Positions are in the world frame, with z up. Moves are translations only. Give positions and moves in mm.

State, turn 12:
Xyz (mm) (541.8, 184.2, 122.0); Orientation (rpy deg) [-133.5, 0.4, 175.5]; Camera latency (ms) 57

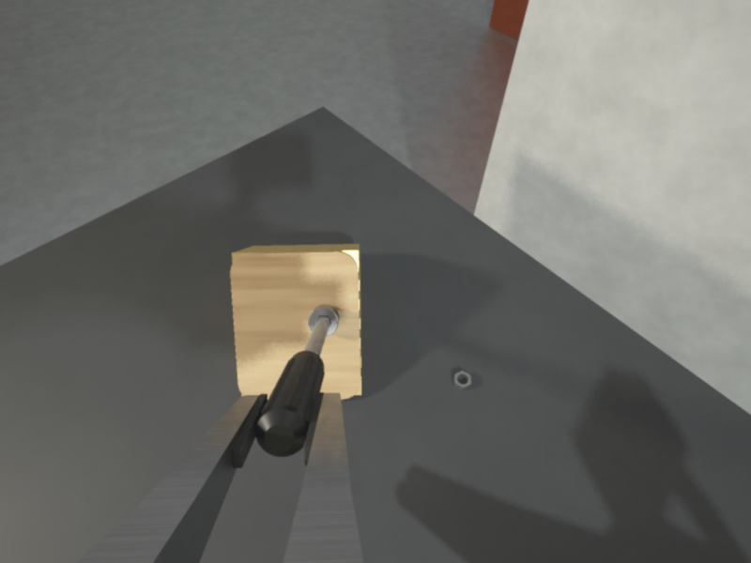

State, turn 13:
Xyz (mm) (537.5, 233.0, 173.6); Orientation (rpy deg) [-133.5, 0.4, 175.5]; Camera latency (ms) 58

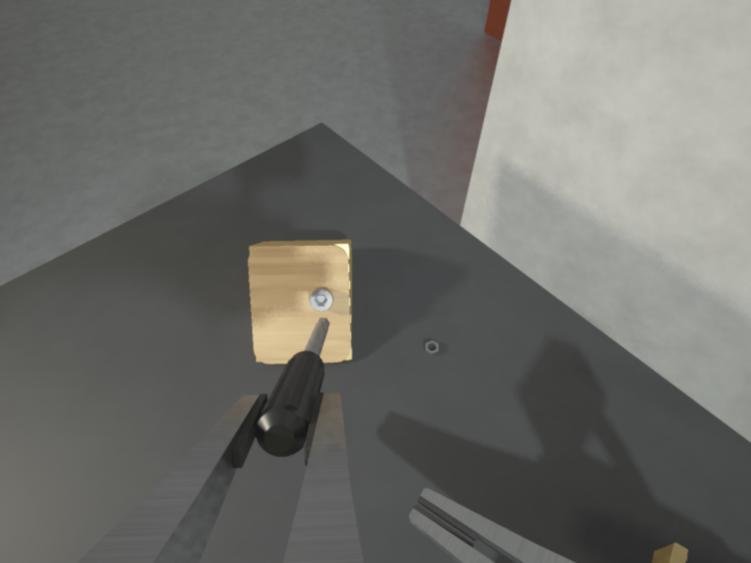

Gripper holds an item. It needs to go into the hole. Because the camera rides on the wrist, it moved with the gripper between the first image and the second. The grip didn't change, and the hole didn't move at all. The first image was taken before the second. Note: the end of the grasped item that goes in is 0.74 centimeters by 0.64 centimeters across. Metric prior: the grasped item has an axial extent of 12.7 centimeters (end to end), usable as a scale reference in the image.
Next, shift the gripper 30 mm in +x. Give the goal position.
(567.5, 233.0, 173.6)
